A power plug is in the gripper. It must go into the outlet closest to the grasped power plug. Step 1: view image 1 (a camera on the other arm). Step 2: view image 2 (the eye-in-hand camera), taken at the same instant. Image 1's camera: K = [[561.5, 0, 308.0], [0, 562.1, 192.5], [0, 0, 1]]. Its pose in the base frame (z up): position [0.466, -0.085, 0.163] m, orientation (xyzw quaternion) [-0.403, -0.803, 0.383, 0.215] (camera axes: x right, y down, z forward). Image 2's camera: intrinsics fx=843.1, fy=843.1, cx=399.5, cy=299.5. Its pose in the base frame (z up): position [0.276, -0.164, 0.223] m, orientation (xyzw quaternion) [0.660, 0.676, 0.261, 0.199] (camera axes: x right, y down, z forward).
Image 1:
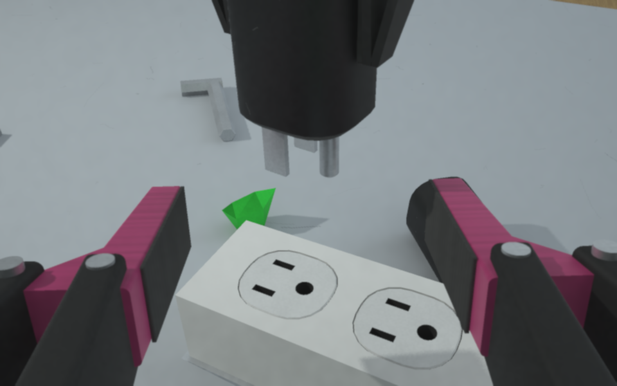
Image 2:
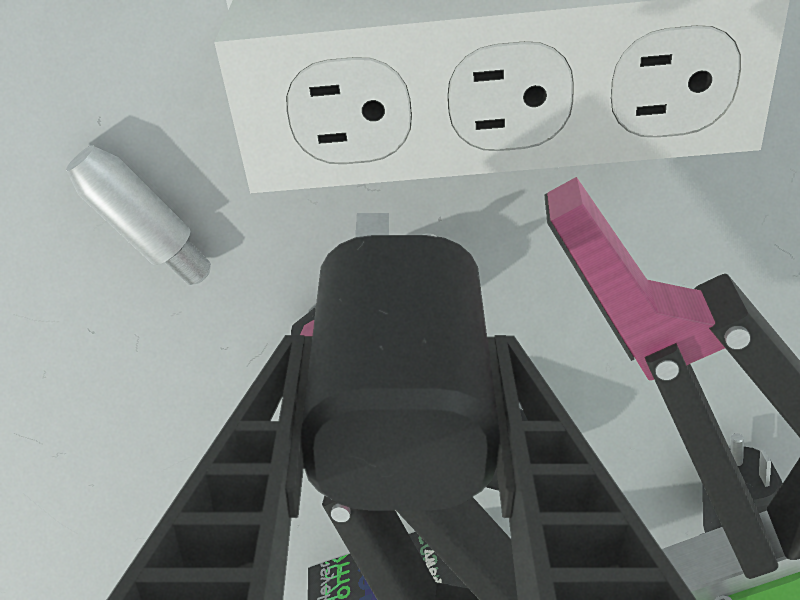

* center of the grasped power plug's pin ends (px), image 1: (309, 166)
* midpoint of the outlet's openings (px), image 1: (288, 282)
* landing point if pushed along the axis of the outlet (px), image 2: (398, 127)
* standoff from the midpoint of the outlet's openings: 49.8 mm
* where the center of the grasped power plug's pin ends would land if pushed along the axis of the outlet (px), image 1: (313, 305)
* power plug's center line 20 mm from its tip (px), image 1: (306, 93)
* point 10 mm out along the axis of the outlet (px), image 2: (347, 132)
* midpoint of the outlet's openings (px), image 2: (349, 113)
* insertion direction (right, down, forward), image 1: [0.03, 0.81, 0.59]
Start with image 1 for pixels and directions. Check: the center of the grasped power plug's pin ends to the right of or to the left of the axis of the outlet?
right
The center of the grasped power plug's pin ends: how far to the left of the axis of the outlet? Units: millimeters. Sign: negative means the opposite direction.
-7.4
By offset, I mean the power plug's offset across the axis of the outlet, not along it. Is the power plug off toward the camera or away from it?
toward
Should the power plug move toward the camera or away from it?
away
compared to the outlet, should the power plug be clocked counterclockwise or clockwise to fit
counterclockwise
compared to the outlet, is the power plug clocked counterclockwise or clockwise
clockwise
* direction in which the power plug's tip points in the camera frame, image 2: [0.00, -0.62, 0.78]
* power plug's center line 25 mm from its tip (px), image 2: (399, 321)
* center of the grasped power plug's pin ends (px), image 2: (398, 241)
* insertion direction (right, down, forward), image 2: [0.00, -0.62, 0.78]
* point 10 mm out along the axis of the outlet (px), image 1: (286, 258)
